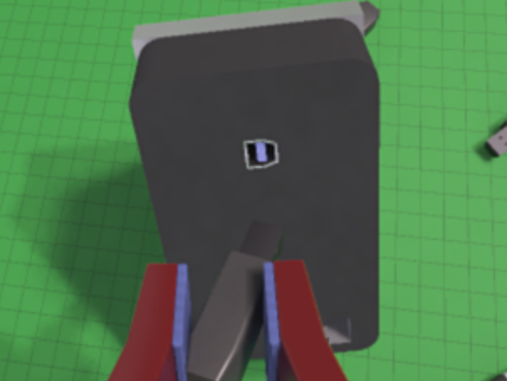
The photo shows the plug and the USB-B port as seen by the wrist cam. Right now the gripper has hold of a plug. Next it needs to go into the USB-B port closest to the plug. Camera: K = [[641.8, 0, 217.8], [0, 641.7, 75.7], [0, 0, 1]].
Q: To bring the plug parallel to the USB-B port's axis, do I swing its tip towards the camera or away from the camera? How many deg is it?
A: 1 degree away

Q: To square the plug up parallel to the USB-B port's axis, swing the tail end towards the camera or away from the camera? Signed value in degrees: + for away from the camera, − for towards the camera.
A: -1

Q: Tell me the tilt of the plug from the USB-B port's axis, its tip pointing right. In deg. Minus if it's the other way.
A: 21

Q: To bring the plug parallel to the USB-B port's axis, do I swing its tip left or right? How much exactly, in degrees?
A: 21 degrees left

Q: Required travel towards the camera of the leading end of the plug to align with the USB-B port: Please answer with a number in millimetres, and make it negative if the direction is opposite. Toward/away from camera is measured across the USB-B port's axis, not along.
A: 0.8

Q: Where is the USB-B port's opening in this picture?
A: (261, 153)

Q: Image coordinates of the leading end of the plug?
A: (268, 234)

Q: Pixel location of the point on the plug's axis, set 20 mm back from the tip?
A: (239, 303)

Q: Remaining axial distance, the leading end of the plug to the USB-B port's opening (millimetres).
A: 29.3 mm

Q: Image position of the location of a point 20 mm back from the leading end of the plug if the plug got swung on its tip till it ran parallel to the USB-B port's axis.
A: (274, 305)

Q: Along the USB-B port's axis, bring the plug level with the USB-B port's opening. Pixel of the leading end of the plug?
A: (261, 155)
